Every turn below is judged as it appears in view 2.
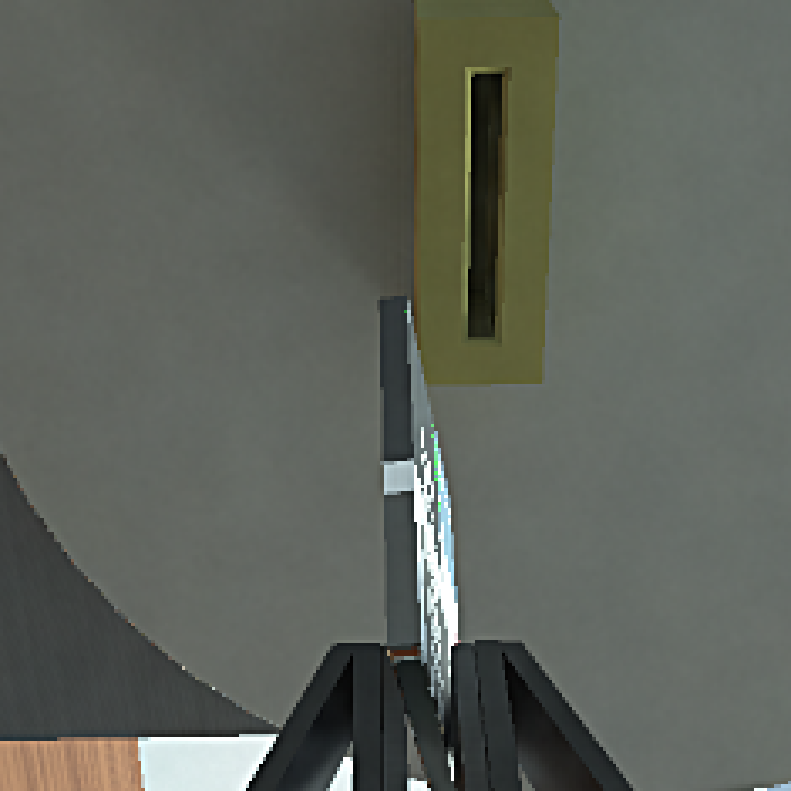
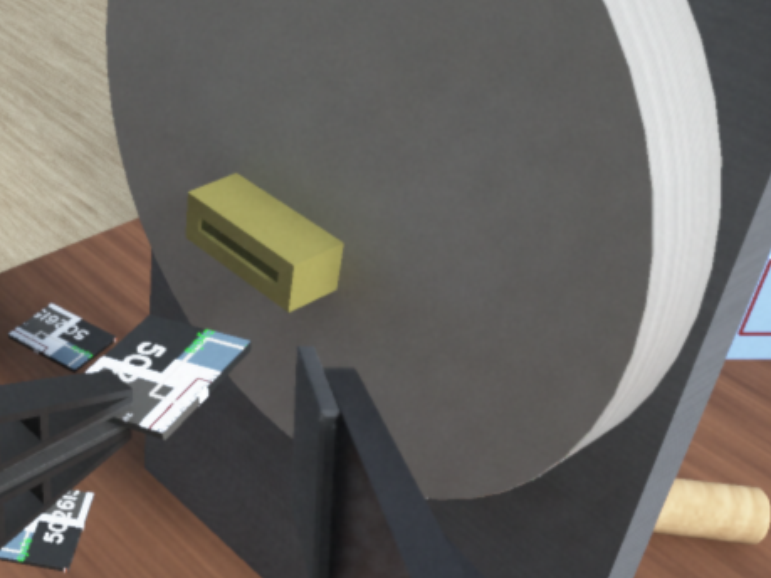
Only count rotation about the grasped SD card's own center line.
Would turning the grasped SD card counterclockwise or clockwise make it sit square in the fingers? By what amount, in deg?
9.3° clockwise
